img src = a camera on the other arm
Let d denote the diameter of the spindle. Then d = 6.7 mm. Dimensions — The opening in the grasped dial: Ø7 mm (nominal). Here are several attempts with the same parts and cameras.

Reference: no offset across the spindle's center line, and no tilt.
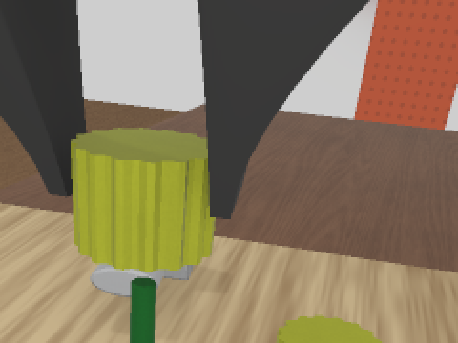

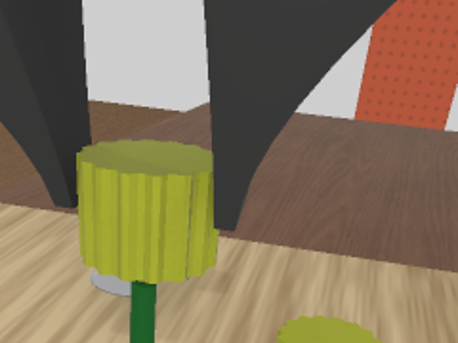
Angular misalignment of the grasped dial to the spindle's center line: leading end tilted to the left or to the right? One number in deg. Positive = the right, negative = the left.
0.0
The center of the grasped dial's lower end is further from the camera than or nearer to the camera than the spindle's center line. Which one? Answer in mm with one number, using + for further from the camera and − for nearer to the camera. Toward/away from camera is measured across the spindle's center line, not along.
-0.4

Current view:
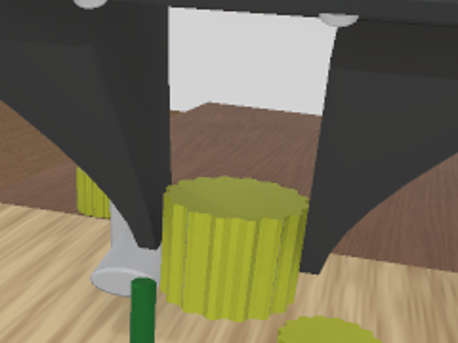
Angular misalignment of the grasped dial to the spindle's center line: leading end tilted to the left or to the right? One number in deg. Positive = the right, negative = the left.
0.0
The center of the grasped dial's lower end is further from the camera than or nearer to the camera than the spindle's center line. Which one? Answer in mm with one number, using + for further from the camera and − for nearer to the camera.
-2.3

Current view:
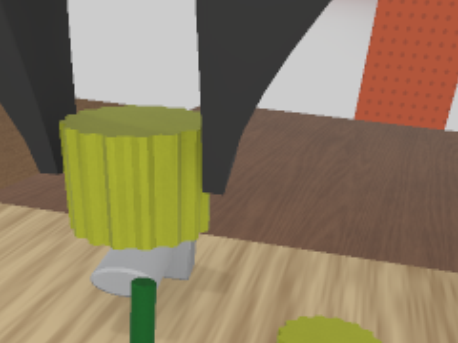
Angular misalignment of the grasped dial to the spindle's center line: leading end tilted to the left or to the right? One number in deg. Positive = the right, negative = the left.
3.2
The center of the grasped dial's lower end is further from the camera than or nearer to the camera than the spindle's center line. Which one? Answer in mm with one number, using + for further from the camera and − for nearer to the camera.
1.4

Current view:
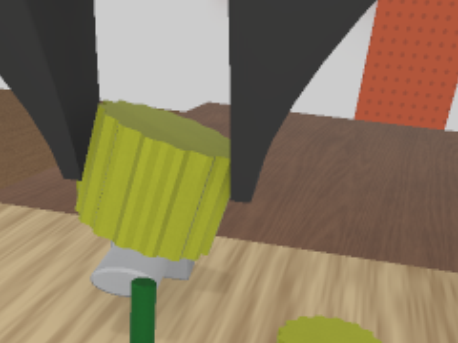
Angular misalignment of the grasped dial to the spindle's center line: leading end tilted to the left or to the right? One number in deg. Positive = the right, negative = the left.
-14.4
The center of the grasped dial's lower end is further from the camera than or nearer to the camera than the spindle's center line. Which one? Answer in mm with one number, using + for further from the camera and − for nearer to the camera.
0.1

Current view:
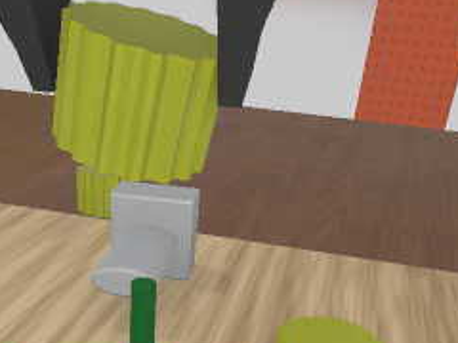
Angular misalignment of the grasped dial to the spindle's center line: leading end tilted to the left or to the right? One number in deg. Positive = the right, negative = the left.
-9.3
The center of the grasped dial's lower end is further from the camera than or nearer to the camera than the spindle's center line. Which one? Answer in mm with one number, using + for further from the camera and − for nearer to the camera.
-1.8

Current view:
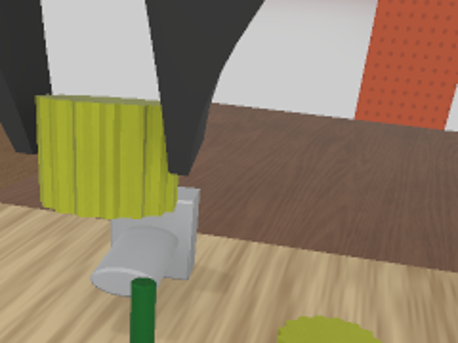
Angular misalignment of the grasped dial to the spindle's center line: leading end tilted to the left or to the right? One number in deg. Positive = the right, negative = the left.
-0.7
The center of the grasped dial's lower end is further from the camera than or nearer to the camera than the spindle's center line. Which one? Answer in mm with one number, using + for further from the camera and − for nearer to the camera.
8.8

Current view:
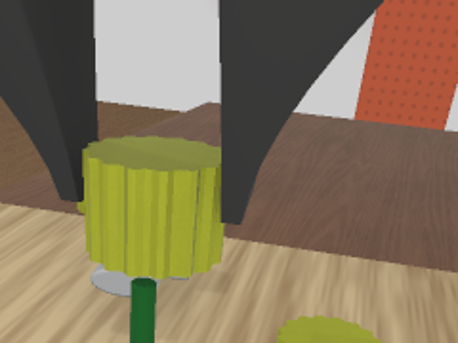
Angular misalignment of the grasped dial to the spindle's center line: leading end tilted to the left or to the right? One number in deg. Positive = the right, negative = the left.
0.0
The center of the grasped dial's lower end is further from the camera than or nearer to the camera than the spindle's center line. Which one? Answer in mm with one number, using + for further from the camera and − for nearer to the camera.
0.5
